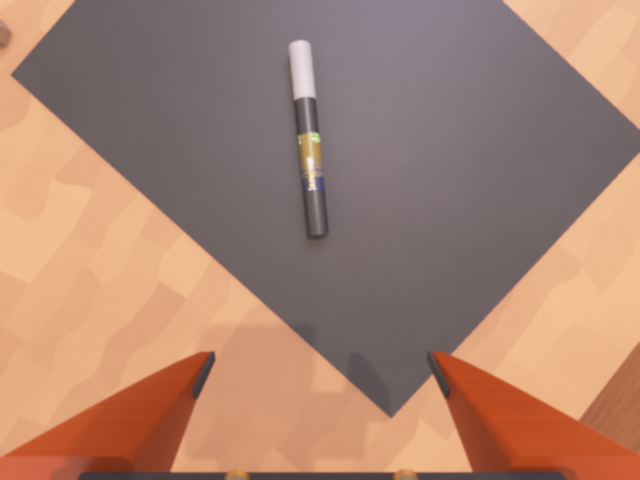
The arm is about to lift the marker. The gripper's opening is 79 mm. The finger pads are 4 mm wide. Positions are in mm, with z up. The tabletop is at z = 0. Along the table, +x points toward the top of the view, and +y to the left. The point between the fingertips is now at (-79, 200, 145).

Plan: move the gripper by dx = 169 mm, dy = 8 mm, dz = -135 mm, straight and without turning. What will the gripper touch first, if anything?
Nothing

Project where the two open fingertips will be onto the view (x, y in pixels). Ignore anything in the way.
(256, 63) and (363, 63)

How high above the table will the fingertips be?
10 mm

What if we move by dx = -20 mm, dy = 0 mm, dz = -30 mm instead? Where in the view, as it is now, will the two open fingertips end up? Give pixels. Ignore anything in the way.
(235, 376) and (407, 376)

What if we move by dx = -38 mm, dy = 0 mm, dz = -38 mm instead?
(239, 404) and (402, 404)

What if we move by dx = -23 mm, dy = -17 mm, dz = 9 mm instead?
(256, 430) and (481, 430)

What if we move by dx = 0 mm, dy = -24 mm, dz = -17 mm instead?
(284, 340) and (471, 340)

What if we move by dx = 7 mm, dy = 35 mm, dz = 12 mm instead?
(102, 347) and (335, 347)

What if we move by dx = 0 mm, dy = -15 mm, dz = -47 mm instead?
(271, 322) and (428, 322)

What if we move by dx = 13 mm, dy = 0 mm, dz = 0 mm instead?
(215, 321) and (427, 321)

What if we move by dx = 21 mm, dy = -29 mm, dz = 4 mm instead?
(292, 301) and (511, 301)
